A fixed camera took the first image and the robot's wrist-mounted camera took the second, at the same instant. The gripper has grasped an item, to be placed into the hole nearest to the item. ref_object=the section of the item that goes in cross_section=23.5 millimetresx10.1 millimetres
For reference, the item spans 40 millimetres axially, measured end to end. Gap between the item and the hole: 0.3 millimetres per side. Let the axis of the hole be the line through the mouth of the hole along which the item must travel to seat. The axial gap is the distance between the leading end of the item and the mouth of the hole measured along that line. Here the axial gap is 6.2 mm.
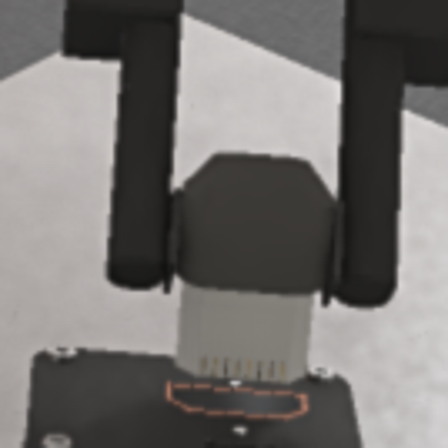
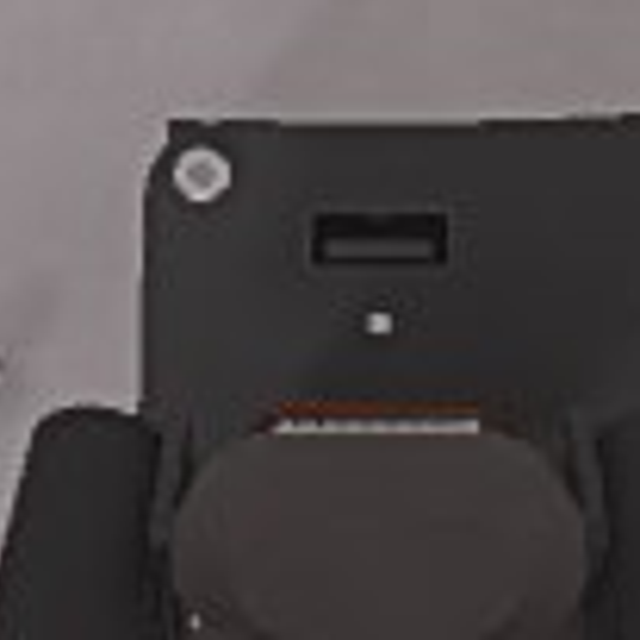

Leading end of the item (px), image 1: [240, 369]
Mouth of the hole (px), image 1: [237, 402]
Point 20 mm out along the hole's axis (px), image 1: [248, 298]
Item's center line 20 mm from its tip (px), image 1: [251, 265]
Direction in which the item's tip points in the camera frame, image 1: [-0.08, 0.96, 0.29]
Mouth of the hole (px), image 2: [379, 460]
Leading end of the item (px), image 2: [379, 475]
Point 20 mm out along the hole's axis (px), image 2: [378, 501]
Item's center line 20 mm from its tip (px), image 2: [379, 520]
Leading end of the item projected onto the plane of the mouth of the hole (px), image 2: [379, 463]
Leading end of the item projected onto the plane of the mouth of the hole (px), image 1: [237, 401]
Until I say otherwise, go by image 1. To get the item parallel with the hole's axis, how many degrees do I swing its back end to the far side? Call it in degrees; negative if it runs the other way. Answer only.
0
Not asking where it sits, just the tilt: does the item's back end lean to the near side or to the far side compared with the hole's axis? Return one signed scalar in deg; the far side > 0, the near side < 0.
0
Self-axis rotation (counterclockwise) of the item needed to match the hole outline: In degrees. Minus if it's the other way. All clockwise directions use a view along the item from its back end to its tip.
0
